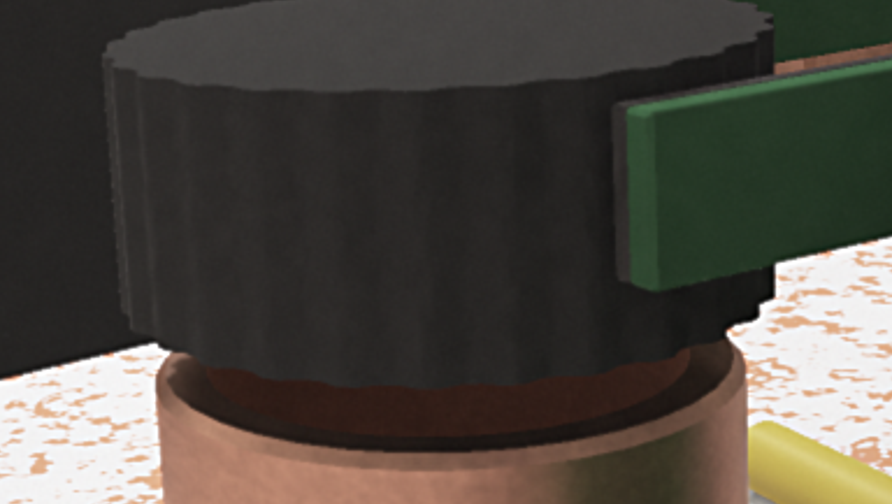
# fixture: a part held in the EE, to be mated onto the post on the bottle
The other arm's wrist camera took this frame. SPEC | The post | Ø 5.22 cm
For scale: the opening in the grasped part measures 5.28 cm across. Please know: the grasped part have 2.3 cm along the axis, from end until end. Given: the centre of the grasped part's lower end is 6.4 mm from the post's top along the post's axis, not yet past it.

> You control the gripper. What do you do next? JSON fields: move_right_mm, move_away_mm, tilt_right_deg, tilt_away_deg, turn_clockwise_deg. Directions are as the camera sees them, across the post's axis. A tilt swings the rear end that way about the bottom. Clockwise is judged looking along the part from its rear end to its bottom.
{"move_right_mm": -0.1, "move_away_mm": 0.0, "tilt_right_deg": 0, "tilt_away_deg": 0, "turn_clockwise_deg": 0}
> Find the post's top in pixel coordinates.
(443, 352)
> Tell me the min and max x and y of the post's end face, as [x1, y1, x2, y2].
[165, 275, 733, 452]
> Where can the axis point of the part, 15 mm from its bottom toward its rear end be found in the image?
(434, 118)
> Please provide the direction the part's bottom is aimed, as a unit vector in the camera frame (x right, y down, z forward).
[0.07, 0.98, 0.20]
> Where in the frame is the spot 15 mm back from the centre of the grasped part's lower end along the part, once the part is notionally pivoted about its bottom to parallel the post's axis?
(434, 118)
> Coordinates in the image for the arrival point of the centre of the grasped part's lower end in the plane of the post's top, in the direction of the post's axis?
(444, 352)
